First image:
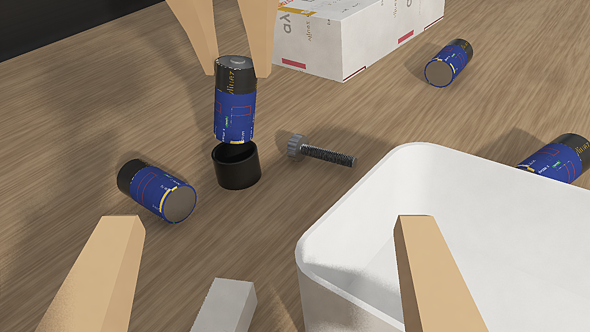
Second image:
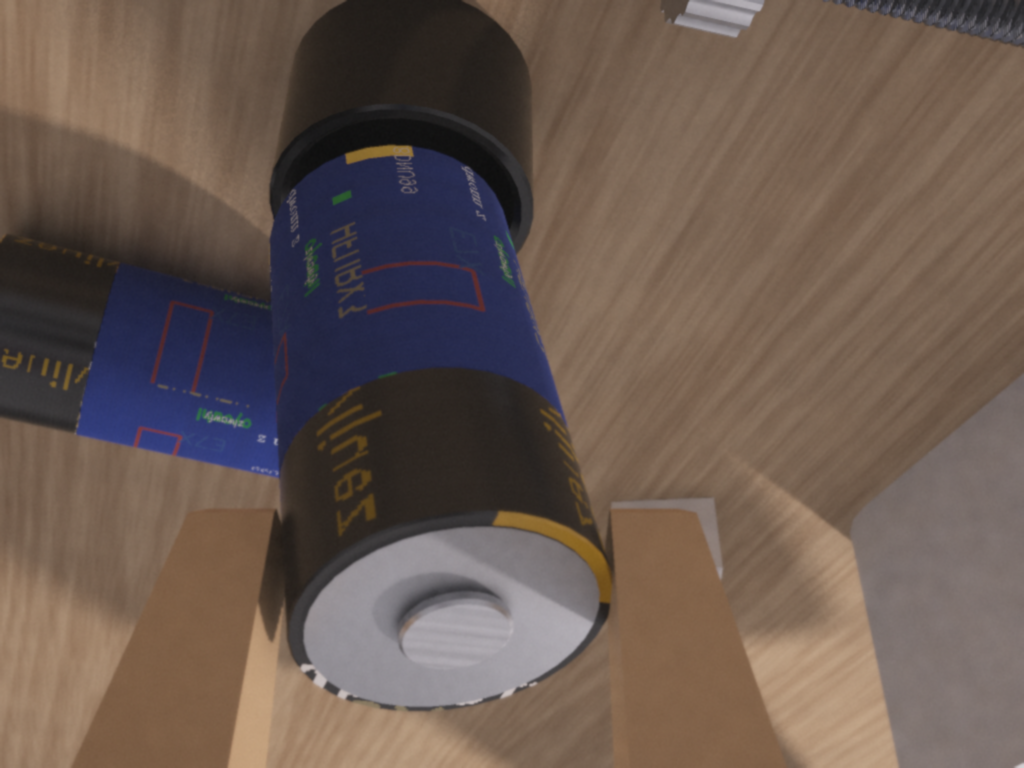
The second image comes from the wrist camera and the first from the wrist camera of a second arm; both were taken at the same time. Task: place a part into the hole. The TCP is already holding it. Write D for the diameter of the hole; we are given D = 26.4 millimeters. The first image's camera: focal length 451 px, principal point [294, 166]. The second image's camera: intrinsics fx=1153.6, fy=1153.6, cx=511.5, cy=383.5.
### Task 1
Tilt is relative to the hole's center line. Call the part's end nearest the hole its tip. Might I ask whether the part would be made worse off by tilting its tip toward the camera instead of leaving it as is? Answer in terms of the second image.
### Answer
No

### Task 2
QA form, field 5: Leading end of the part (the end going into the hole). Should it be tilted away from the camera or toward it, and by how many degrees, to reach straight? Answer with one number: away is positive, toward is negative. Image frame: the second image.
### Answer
-10°

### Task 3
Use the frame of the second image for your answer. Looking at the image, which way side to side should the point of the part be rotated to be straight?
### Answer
Right

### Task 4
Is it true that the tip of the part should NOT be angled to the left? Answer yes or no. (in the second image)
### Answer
yes

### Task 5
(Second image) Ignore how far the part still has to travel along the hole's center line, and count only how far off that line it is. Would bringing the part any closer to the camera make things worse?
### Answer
Yes

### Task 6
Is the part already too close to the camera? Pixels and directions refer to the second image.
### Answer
Yes
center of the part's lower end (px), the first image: [233, 134]
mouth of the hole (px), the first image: [234, 150]
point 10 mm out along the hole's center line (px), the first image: [231, 137]
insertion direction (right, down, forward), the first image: [0.10, 0.81, 0.58]
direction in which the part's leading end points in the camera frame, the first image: [-0.12, 0.85, 0.51]
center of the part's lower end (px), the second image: [390, 247]
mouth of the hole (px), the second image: [402, 212]
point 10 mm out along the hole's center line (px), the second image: [396, 274]
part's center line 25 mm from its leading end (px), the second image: [416, 404]
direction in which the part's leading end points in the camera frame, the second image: [-0.18, -0.68, 0.71]
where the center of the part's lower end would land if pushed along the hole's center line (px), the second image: [395, 186]
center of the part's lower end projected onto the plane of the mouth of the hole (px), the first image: [235, 147]
